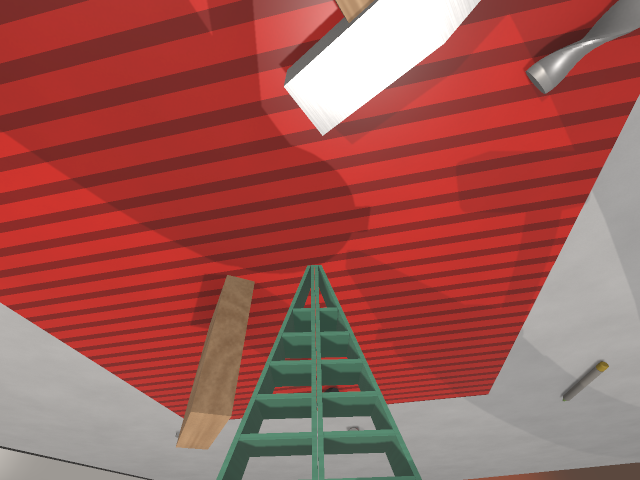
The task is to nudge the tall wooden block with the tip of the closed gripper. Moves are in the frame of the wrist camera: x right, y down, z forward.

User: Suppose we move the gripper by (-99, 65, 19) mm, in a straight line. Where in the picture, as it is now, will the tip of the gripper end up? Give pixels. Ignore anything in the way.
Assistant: (140, 387)

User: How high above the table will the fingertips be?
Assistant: 64 mm

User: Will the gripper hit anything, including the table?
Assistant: Yes.
